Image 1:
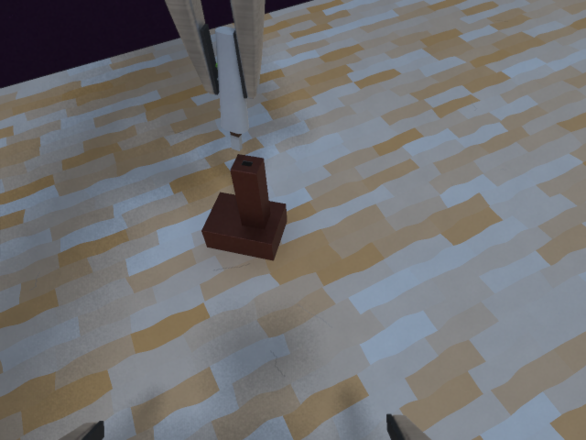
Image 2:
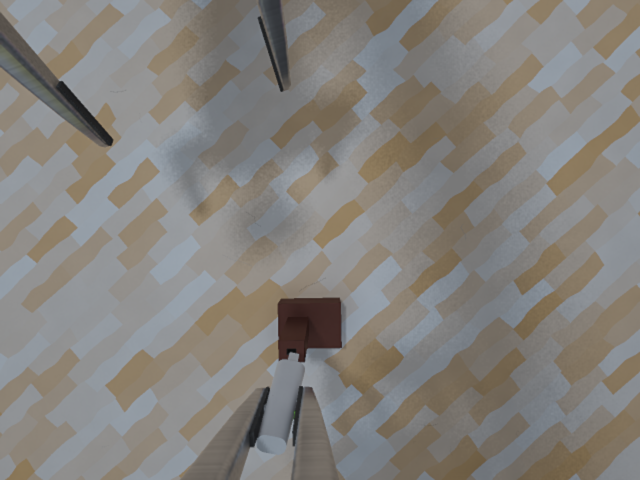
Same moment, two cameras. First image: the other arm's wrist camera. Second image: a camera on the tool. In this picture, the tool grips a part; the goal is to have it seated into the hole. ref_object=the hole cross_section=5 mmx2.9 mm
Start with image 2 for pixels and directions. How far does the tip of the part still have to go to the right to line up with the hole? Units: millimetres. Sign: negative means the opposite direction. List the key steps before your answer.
Tip at [294, 355], hole at [291, 351]
Gap along the axis ≈ 12.3 mm
Pushed straight in, it lands at [296, 346]
Its miss has a component of 3.4 px to the right
Scale that way ≈ 1.86 px/mm
Offset = 3.4 / 1.86 = 1.8 mm
So: -1.8
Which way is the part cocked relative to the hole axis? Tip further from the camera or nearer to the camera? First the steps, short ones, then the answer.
If it were straight, the part would be seen about 22° from end-on
It's seen about 29° from end-on
Its tail end leans 29 - 22 = 7° further from the camera, so its tip points nearer to the camera
So: nearer
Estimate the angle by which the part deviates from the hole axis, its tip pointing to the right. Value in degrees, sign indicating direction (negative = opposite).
0
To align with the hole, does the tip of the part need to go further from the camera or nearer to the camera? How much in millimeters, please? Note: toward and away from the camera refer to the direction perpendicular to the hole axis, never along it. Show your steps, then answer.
Image 2: tip at [294, 355], hole at [291, 351]
Image 1: tip at [237, 148], hole at [247, 163]
Let g be the gap along the axis, d the offset away from image 2's camera, and s the offset to the right in image 2
s ≈ 1.8 mm
In image 2 it looks 1.3 mm out along the axis: 0.37 g + 0.93 d - 0.01 s = 1.3
In image 1 it looks 7.8 mm out along the axis: 0.72 g + 0.53 d + 0.45 s = 7.8
Solving: g = 12.3 mm, d = -3.5 mm
So: further, 3.5 mm
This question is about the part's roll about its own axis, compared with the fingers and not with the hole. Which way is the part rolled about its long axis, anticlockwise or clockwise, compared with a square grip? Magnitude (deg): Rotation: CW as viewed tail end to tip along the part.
Can't tell exactly from this view: somewhere between 27° clockwise and 0°. I'd look again from closer, or from another side.
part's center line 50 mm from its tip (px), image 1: [228, 48]
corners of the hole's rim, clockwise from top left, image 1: [243, 160], [252, 162], [250, 166], [241, 164]
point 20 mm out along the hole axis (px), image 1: [242, 133]
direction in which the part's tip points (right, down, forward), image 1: [-0.03, 0.68, 0.73]
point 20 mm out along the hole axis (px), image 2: [287, 367]
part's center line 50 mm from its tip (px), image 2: [275, 428]
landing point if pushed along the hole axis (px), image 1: [240, 166]
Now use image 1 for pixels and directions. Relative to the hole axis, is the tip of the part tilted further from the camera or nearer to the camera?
nearer
